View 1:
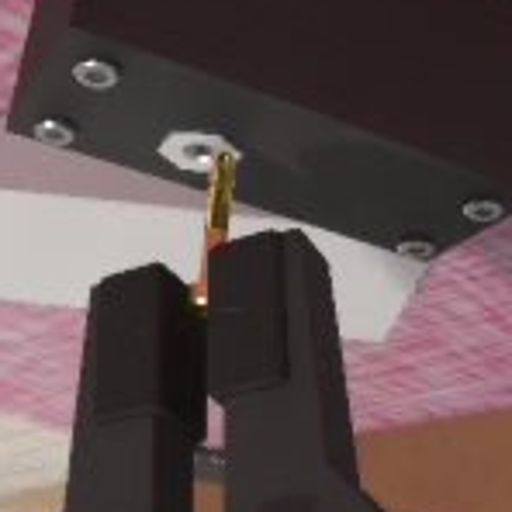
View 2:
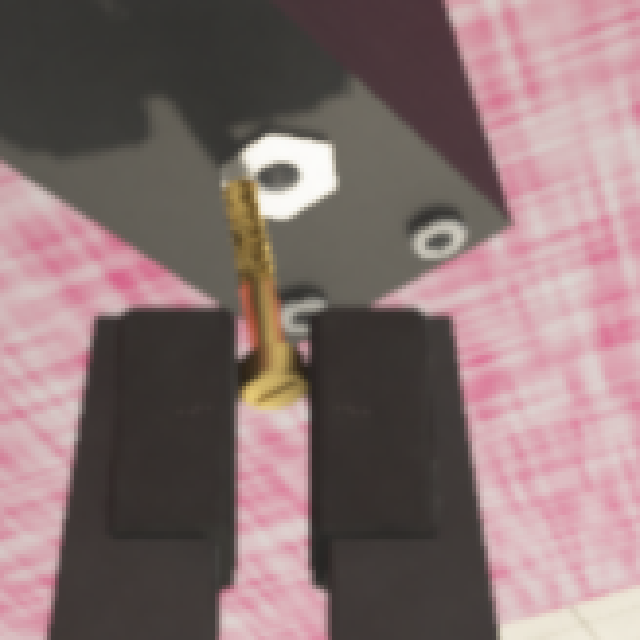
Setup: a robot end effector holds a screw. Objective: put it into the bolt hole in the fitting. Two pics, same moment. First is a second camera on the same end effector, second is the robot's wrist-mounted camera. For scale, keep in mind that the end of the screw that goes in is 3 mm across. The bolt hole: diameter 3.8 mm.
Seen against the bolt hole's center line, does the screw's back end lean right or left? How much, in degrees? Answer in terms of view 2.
Left, 1°
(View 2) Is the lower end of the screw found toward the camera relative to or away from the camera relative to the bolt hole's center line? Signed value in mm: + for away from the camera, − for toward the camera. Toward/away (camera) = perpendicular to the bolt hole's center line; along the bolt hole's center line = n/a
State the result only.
-0.9
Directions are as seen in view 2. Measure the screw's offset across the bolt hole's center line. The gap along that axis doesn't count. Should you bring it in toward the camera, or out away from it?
Out away from it
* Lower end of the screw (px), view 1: (223, 157)
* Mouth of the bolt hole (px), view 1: (199, 152)
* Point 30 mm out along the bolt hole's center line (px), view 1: (171, 377)
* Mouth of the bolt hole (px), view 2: (277, 178)
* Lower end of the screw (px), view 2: (240, 188)
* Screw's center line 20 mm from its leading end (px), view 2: (273, 382)
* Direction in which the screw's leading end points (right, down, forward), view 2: [-0.14, -0.84, 0.53]
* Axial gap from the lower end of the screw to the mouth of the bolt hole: 1.1 mm
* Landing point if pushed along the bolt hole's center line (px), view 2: (239, 178)
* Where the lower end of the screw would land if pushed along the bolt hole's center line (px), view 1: (224, 150)
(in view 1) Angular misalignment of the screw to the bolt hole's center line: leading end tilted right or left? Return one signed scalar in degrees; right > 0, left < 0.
-1
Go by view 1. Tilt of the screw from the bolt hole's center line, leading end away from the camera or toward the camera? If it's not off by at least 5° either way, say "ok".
ok
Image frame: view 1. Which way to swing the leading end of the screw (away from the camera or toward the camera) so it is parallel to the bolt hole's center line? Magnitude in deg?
Toward, 1°
